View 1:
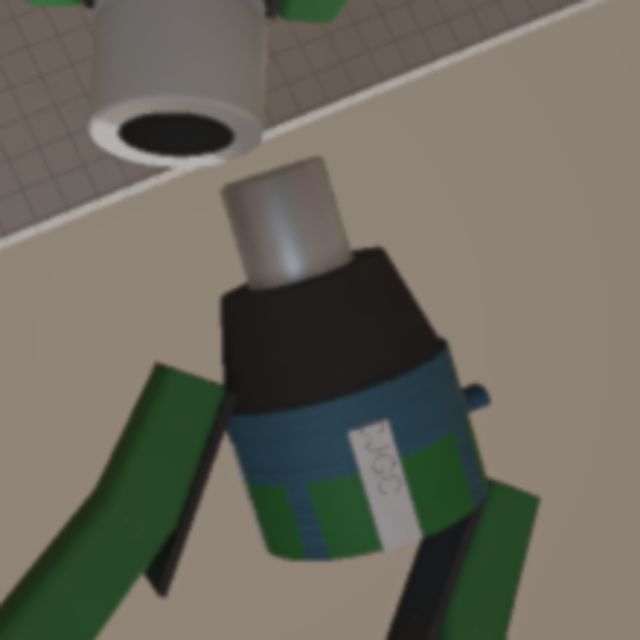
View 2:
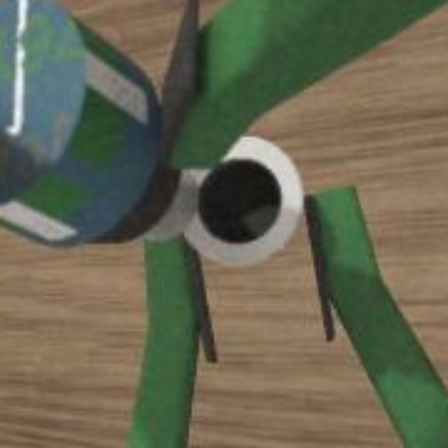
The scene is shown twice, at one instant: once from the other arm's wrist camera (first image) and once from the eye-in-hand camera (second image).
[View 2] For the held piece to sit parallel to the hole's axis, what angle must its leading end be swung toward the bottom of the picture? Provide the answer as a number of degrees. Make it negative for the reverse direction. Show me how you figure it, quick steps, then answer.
Leading end at (166, 203)
30 mm back along its center line: (58, 139)
If it were straight, that would be at (138, 196)
The difference has a component of 59.8 px toward the top of the picture
At about 7.45 px/mm, that's 59.8 / 7.45 = 8.0 mm
Its rear end leans asin(8.0 / 30) = 15° that way, so its leading end points toward the bottom of the picture
Answer: -15
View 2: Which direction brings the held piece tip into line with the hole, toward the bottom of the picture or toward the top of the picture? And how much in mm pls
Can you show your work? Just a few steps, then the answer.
Leading end at (166, 203), hole at (239, 201)
Gap along the axis ≈ 3.1 mm
Pushed straight in, it lands at (168, 203)
Its miss has a component of 1.8 px toward the bottom of the picture
Scale that way ≈ 6.21 px/mm
Offset = 1.8 / 6.21 = 0.3 mm
Answer: 0.3 mm up
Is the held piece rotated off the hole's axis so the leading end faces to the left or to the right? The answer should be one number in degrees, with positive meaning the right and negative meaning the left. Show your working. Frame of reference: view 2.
Leading end at (166, 203)
30 mm back along its center line: (58, 139)
If it were straight, that would be at (138, 196)
The difference has a component of 86.0 px to the left
At about 7.05 px/mm, that's 86.0 / 7.05 = 12.2 mm
Its rear end leans asin(12.2 / 30) = 24° that way, so its leading end points to the right
Answer: 24
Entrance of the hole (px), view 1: (175, 135)
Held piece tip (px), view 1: (270, 171)
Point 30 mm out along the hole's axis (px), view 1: (165, 385)
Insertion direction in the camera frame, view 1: [0.04, -0.97, 0.23]
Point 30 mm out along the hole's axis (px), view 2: (225, 194)
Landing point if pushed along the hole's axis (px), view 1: (270, 146)
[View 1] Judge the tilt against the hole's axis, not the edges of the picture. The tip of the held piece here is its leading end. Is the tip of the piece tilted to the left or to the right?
The tip is tilted to the left.
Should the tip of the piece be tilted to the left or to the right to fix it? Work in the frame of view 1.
The tip should be tilted to the right.
